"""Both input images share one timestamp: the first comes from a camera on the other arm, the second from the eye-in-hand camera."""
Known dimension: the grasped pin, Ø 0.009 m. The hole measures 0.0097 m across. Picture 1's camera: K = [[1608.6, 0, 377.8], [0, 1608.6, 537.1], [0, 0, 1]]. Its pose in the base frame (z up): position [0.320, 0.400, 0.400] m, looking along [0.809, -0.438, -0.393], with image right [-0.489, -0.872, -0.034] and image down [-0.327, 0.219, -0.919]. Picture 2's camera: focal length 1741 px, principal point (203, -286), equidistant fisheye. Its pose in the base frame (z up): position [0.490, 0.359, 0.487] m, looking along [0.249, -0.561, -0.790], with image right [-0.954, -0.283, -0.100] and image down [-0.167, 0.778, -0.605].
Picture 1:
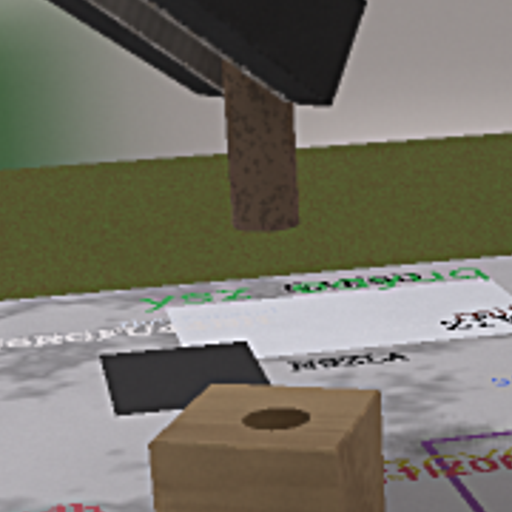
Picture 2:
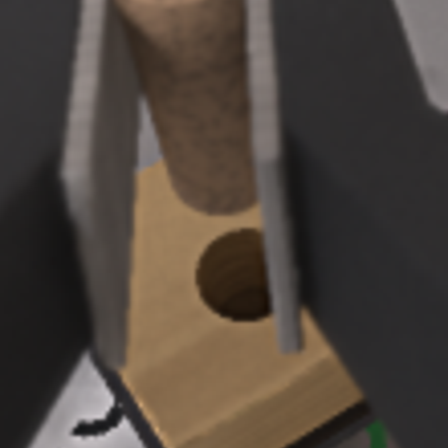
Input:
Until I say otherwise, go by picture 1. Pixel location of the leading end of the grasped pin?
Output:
(266, 224)
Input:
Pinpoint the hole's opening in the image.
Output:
(276, 418)
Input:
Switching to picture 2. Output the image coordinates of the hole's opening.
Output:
(246, 274)
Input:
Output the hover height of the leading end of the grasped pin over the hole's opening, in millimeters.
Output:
28 mm
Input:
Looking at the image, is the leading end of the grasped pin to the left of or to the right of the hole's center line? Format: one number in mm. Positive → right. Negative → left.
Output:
0
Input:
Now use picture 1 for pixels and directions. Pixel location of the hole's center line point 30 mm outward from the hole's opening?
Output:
(263, 207)
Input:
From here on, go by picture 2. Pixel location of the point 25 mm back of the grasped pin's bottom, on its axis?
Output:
(190, 27)
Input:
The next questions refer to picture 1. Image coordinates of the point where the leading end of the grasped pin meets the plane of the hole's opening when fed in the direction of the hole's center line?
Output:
(278, 419)
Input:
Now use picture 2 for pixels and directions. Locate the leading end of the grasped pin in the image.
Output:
(222, 165)
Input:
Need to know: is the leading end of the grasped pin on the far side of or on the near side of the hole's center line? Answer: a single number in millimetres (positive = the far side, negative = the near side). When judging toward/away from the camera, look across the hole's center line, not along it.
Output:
0
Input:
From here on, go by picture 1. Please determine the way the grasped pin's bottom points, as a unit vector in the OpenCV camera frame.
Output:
[0.03, 0.92, 0.39]
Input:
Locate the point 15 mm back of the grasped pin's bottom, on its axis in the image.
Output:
(259, 110)
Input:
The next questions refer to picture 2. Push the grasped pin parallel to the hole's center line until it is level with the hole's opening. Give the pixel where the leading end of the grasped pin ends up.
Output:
(248, 274)
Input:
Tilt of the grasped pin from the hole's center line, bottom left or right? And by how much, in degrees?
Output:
Left, 0.1 deg
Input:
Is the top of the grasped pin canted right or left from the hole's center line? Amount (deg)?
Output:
Right, 0.1 deg
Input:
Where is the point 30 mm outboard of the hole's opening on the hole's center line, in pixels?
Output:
(216, 155)
